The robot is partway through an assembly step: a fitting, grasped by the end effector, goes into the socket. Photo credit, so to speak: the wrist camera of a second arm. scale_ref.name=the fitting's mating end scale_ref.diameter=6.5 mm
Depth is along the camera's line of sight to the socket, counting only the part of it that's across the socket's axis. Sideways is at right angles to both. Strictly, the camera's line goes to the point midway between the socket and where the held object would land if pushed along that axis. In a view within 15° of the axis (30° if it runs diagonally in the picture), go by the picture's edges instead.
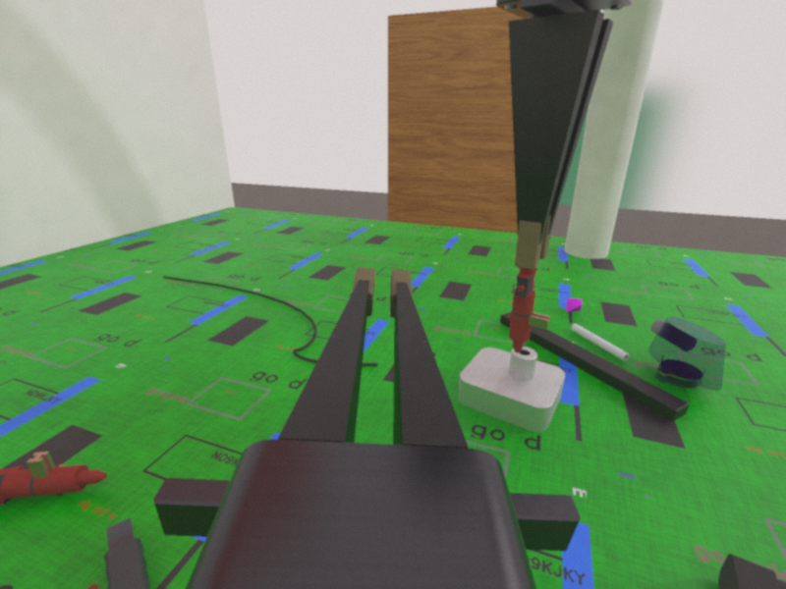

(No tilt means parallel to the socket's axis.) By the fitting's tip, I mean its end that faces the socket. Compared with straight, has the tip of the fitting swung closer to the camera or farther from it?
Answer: farther
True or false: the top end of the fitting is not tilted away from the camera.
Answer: True
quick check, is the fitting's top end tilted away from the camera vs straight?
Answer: no
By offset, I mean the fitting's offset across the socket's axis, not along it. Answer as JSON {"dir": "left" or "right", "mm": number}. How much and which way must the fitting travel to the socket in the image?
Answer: {"dir": "right", "mm": 4.6}
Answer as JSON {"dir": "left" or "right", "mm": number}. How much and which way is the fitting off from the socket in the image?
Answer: {"dir": "left", "mm": 4.6}
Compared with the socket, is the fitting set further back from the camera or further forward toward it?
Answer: Further forward
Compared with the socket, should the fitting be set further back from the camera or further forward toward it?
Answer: Further back
